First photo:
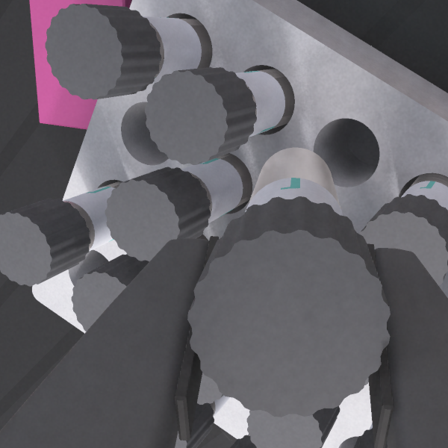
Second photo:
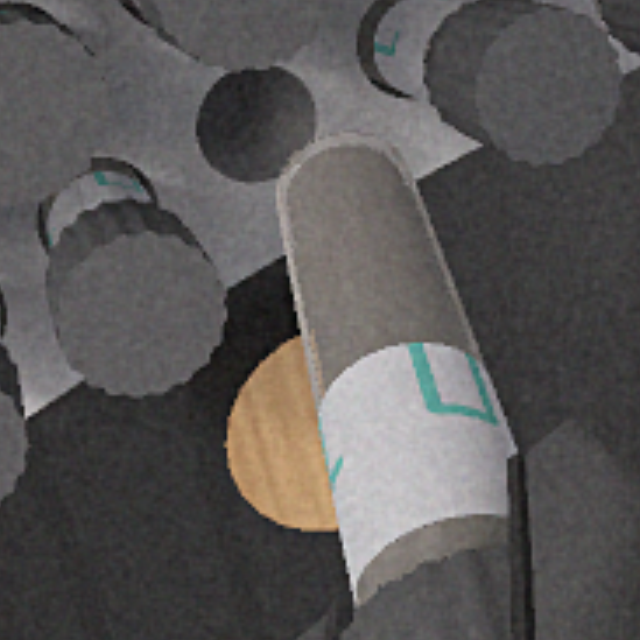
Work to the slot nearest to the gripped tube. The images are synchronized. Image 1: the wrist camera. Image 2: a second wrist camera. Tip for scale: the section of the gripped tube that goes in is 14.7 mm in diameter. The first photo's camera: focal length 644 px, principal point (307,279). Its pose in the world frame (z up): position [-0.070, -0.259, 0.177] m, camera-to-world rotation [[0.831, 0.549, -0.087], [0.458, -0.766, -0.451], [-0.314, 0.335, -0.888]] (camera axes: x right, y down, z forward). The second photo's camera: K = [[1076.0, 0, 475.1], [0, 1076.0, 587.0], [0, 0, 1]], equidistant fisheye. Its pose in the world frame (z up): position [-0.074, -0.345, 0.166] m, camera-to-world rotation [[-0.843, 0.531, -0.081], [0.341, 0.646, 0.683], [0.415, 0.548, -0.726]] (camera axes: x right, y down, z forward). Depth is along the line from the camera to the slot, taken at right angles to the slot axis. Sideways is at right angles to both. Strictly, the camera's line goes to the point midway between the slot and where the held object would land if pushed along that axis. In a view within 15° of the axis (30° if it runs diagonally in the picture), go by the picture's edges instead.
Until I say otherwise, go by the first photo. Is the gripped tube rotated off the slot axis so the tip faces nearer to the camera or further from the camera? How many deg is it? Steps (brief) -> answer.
Tip at (295,184)
50 mm back along its center line: (292,255)
If it were straight, that would be at (168,262)
The difference has a component of 97.9 px nearer to the camera
At about 6.72 px/mm, that's 97.9 / 6.72 = 14.6 mm
Its back end leans asin(14.6 / 50) = 17° that way, so its tip points further from the camera
So: 17° further
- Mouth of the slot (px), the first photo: (345,153)
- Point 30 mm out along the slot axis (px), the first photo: (308,176)
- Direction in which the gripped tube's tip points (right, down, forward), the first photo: [-0.01, -0.32, 0.95]
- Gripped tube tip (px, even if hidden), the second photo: (343,186)
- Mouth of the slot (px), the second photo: (257,124)
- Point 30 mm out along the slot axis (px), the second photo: (320,170)
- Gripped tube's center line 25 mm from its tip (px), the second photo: (383,328)
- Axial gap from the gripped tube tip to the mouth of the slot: 38.3 mm
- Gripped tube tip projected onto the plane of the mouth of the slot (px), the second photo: (257,124)
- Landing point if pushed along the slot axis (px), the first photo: (345,153)
